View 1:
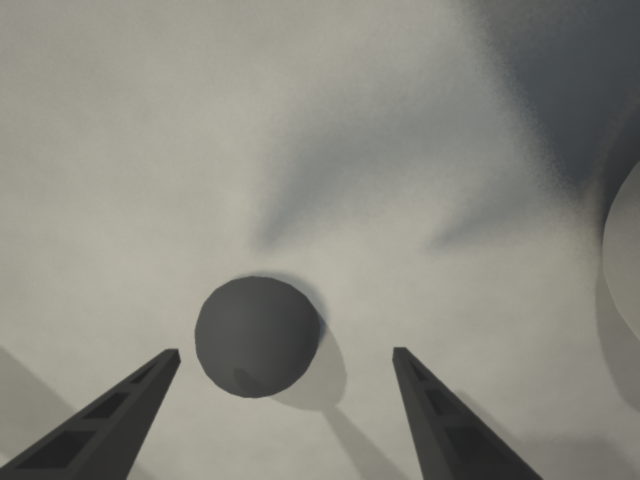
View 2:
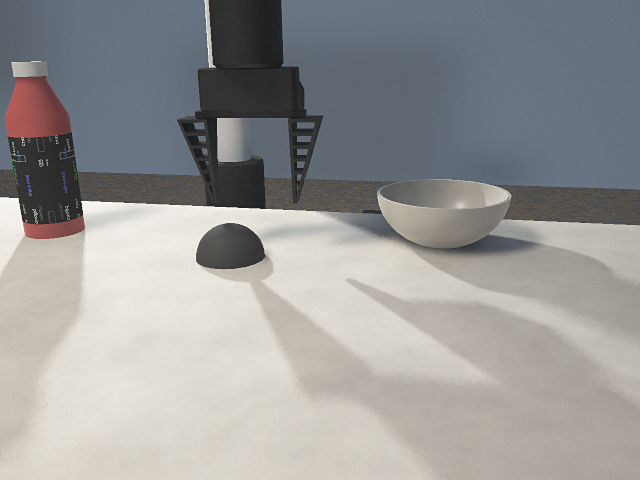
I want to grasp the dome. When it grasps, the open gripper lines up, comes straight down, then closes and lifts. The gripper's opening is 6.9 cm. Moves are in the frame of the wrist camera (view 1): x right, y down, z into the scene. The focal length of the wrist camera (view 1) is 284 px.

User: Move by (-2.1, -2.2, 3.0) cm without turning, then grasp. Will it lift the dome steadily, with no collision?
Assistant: No.

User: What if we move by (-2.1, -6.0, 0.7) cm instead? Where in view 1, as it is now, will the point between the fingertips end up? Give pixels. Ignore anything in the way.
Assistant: (228, 175)

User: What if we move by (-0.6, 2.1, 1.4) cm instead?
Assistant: (273, 397)

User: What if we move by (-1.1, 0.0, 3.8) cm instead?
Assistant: (273, 321)

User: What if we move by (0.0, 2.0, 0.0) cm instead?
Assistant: (286, 416)

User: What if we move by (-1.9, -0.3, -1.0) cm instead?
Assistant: (216, 357)

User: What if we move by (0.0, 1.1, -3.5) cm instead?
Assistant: (266, 479)

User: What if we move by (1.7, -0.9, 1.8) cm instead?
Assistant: (337, 312)
